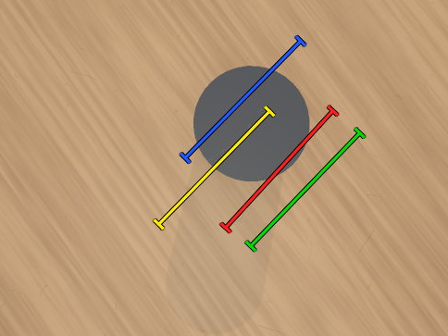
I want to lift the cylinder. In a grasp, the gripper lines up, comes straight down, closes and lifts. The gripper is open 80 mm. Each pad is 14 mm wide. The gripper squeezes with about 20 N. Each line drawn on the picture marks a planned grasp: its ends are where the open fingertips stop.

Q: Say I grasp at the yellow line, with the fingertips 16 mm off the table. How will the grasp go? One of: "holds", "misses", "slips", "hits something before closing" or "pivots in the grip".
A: hits something before closing
